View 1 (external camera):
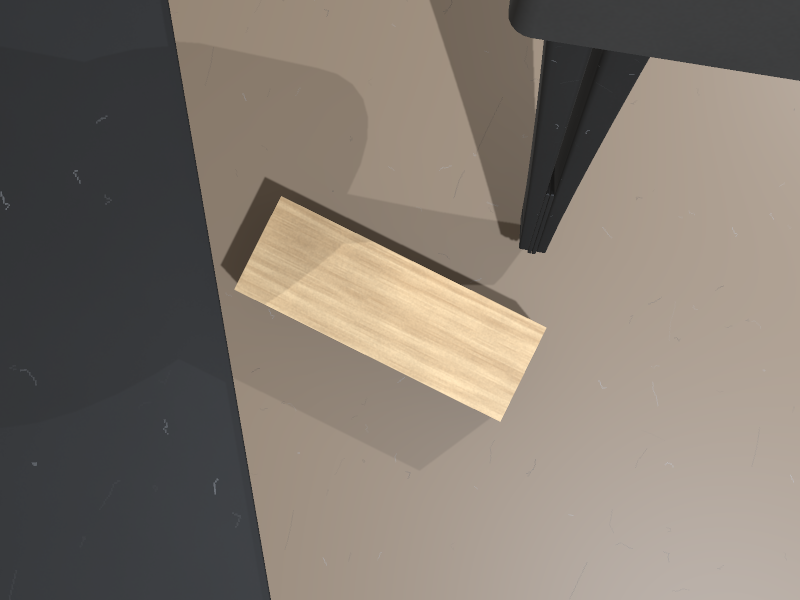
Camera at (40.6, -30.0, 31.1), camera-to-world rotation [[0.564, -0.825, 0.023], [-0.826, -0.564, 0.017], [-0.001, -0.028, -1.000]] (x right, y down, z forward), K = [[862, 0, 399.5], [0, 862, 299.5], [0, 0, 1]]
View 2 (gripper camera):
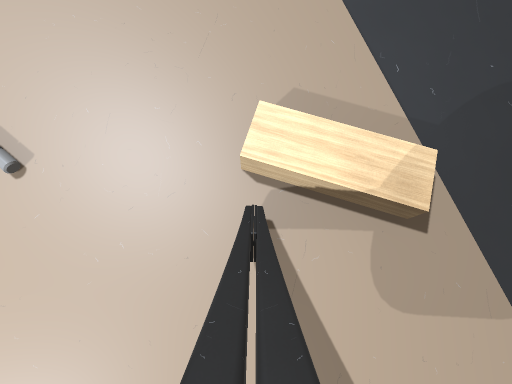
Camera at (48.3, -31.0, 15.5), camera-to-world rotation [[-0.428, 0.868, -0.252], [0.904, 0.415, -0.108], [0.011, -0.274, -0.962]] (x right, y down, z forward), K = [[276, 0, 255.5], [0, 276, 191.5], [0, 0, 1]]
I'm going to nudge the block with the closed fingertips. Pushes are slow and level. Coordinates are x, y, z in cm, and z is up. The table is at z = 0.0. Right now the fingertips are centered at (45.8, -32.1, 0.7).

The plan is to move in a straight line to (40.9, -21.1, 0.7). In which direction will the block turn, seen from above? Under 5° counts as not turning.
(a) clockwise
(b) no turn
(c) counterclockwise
b

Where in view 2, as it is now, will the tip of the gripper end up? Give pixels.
(473, 223)

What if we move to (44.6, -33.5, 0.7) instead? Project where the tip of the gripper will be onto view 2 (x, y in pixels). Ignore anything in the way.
(241, 188)

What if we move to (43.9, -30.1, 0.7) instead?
(301, 202)

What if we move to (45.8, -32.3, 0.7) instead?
(250, 216)

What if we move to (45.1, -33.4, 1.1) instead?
(238, 194)
